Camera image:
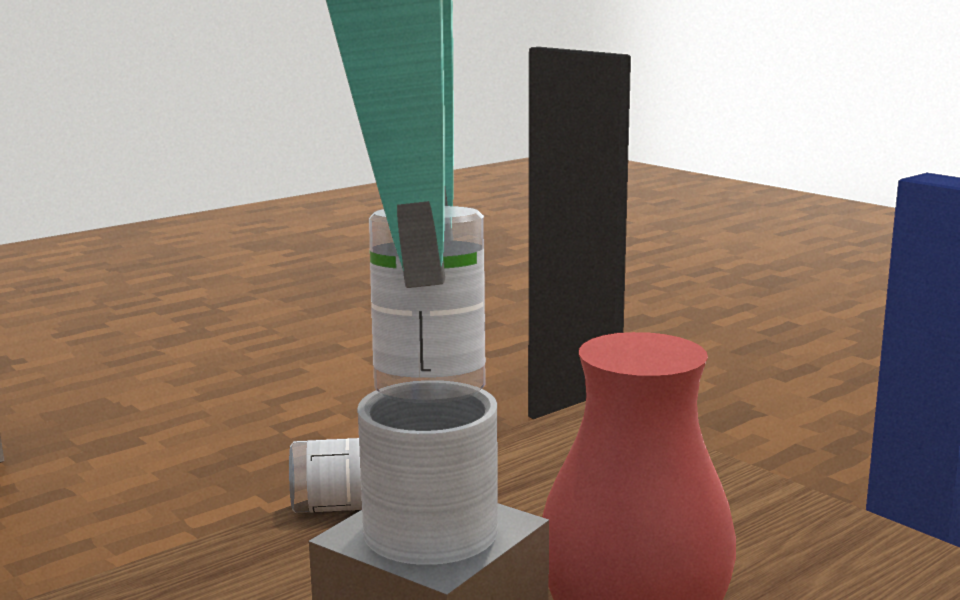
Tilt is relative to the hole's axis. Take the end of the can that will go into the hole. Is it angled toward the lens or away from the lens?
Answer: Toward the lens

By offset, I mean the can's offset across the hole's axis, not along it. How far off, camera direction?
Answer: 5 mm too far from the camera.

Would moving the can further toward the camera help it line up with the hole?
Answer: Yes

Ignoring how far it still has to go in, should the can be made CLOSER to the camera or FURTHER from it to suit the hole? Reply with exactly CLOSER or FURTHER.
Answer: CLOSER

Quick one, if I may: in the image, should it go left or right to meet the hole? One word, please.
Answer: left

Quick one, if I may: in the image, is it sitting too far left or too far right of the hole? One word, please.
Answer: right
